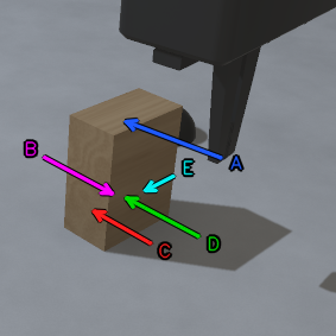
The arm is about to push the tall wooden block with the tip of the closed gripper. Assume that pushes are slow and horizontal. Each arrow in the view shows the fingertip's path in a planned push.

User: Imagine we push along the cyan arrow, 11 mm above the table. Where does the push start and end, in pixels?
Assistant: From (173, 176) to (145, 190)

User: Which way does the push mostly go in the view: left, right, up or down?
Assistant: left

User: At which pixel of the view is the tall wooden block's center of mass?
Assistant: (121, 168)

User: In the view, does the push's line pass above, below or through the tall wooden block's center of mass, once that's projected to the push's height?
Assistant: Through it

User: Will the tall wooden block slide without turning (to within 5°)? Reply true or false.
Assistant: true
